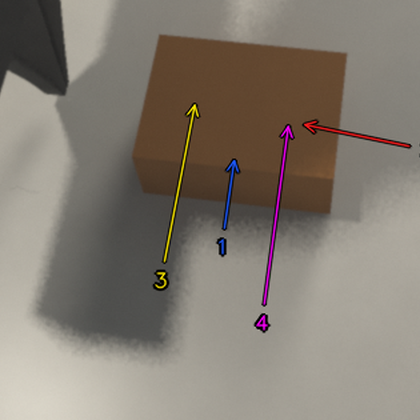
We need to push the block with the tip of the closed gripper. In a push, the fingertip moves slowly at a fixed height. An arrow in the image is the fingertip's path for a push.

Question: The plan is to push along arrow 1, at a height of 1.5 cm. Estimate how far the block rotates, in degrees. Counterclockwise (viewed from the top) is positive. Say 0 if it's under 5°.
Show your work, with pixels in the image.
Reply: The push goes from (224, 228) to (234, 160).
In the image, it goes mostly up.
The center of mass is at (244, 123).
The push's line passes through the center of mass.
Pushing up, through the center of mass, slides it with almost no turn.
Answer: 0
